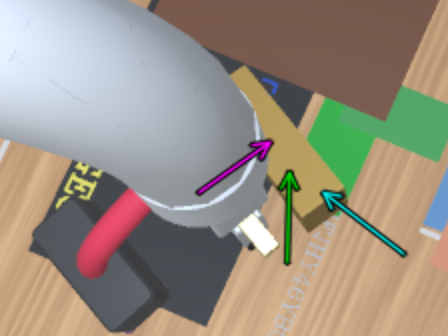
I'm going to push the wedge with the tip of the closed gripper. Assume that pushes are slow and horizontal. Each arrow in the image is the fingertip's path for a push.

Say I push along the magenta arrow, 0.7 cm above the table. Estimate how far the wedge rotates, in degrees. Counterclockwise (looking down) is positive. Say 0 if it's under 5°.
-24
